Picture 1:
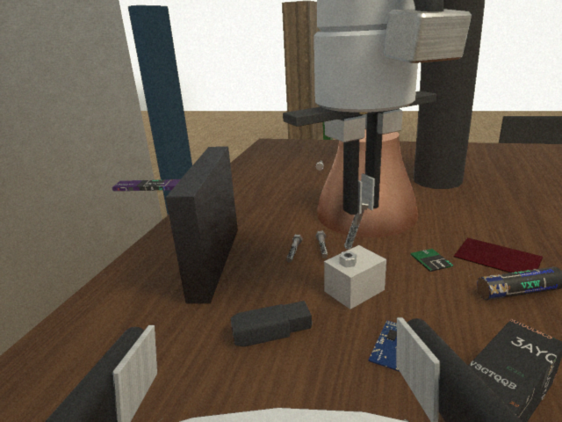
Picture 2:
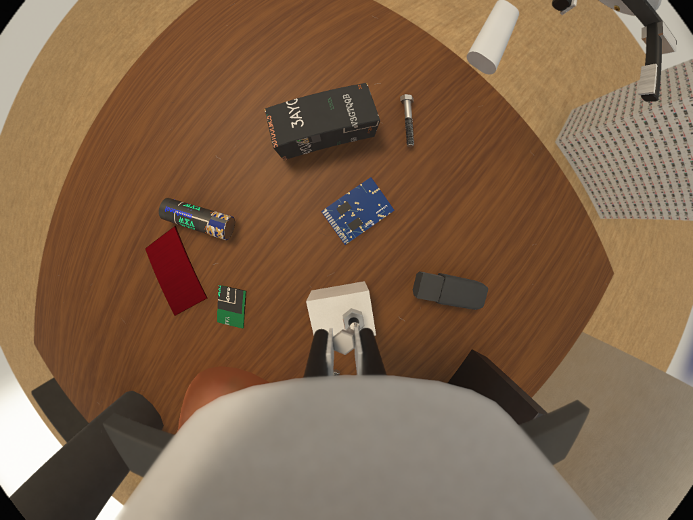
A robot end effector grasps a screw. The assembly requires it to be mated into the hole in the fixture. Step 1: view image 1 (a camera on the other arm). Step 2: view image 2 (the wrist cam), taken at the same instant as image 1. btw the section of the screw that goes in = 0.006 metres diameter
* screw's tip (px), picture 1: (347, 247)
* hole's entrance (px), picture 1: (348, 255)
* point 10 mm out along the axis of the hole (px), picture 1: (348, 244)
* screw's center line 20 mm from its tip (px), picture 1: (354, 226)
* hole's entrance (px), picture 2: (353, 322)
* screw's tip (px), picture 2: (355, 327)
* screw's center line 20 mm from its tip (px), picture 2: (350, 333)
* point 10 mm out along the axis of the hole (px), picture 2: (354, 328)
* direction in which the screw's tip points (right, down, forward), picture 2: [0.15, 0.10, 0.98]
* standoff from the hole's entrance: 7.8 mm
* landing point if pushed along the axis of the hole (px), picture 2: (354, 322)
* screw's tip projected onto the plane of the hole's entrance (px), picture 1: (347, 255)
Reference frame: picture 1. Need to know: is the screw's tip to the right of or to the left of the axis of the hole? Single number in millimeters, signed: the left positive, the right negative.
0.5
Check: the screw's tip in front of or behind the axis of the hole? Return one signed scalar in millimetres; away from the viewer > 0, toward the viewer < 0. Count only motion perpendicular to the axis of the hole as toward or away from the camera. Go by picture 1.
-0.3
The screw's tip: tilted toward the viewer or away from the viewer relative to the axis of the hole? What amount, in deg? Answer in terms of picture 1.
away, 4.4°
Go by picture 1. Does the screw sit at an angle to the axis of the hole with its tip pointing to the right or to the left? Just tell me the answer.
left
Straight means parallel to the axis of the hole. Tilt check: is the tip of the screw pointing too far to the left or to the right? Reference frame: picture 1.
left
